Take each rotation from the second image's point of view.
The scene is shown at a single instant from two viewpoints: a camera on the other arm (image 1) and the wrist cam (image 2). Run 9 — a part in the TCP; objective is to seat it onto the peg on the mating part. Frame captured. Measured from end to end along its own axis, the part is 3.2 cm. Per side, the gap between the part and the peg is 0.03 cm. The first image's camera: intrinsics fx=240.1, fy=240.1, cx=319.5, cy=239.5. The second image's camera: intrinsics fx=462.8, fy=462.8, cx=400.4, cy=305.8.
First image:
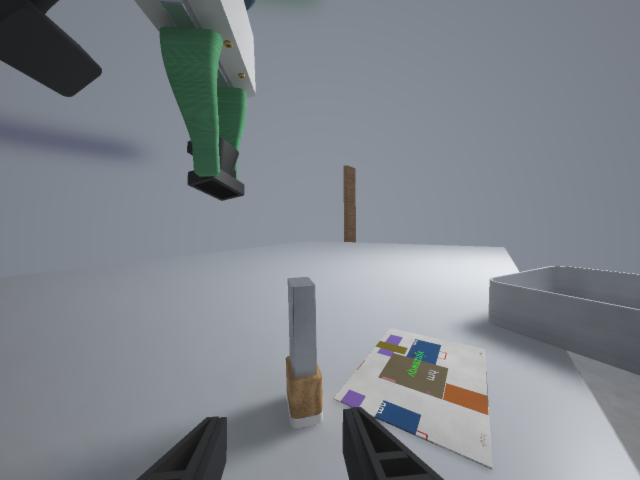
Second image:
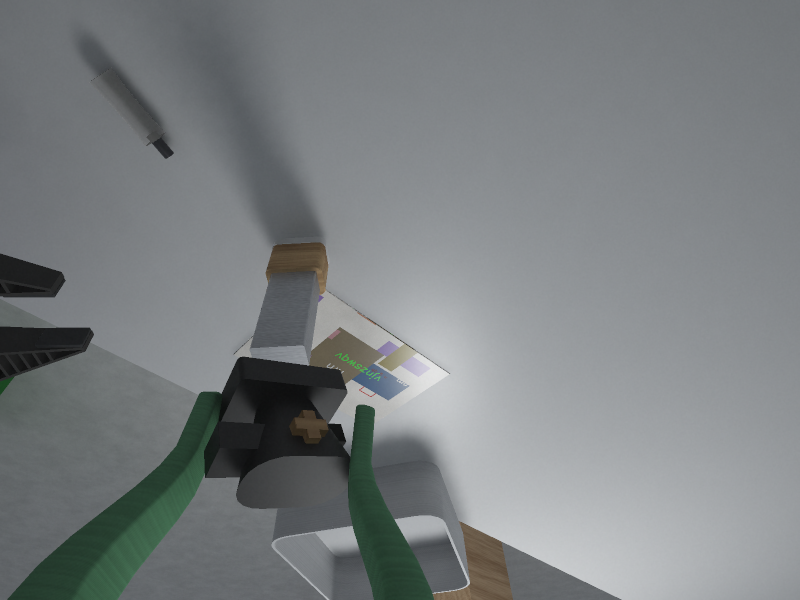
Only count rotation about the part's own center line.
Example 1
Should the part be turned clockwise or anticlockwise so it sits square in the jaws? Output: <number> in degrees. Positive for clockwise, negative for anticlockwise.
-23
